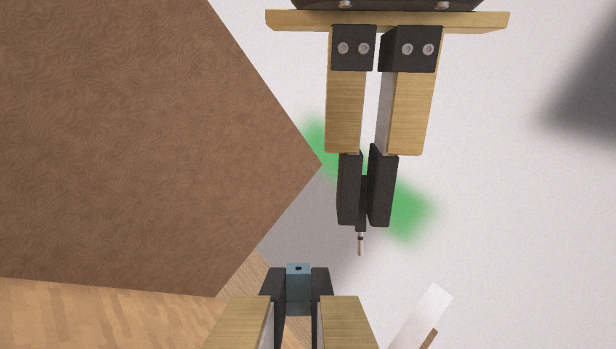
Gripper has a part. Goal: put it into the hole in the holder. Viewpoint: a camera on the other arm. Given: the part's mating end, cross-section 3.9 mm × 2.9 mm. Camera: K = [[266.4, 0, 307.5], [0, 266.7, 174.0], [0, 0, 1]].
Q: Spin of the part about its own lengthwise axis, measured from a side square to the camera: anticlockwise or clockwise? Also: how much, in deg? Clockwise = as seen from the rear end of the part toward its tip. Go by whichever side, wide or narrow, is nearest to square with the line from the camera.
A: Hard to tell from this view: probably between 43.0° clockwise and 23.0° anticlockwise. A closer look or another angle would help.

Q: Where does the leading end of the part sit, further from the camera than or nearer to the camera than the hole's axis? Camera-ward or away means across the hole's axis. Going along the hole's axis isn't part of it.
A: further

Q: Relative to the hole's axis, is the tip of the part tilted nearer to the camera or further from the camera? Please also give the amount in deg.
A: 9.3° nearer

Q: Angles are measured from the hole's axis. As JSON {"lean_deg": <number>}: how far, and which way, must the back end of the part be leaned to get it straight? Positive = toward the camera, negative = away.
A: {"lean_deg": 9.3}

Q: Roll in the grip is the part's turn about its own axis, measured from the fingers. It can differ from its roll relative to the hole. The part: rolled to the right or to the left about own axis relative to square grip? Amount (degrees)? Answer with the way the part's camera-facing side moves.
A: Hard to tell from this view: somewhere between 27.0° left and 39.0° right. I'd look again from closer, or from another side.

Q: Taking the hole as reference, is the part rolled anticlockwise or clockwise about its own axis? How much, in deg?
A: Can't tell exactly from this view: somewhere between 41.0° clockwise and 25.0° anticlockwise. A closer look or another angle would help.
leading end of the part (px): (360, 255)
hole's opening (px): (298, 268)
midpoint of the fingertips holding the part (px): (360, 214)
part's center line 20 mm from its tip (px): (360, 219)
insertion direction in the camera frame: [0.00, 1.00, 0.07]
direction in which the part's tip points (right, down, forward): [-0.02, 1.00, -0.09]
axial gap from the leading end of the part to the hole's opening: 6.0 mm
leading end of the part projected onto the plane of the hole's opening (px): (360, 265)
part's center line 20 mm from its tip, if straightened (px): (361, 220)
